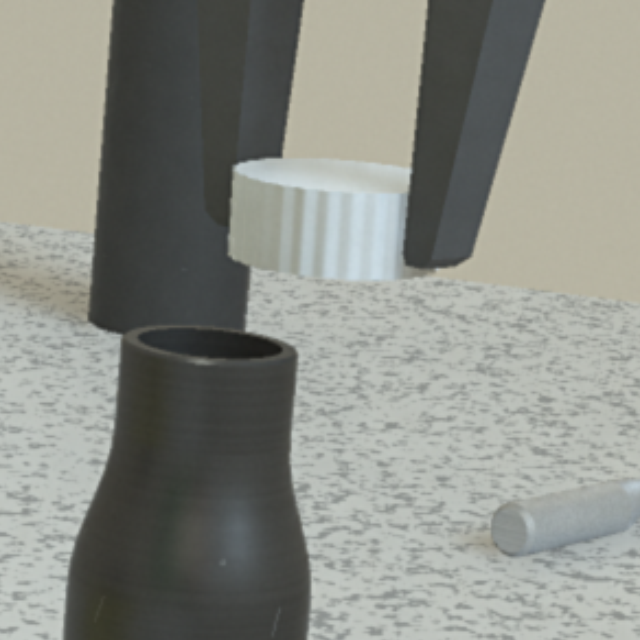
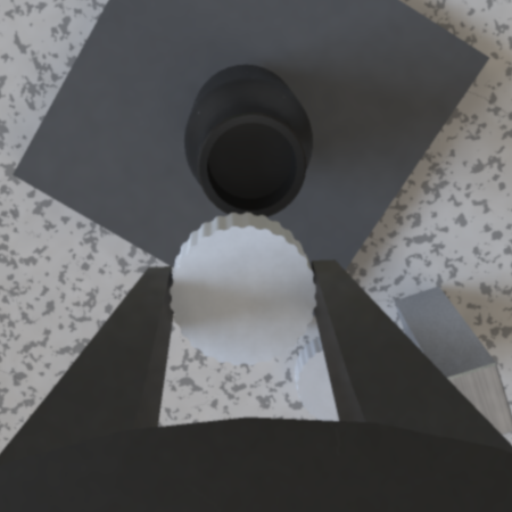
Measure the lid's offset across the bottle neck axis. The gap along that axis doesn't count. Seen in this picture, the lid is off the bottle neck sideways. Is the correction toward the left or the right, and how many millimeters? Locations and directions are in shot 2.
Toward the right, 2.2 mm
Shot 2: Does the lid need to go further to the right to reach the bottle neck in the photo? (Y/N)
Y
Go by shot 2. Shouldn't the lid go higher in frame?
Yes
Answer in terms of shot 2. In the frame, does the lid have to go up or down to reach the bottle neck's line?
It has to go up in the frame.
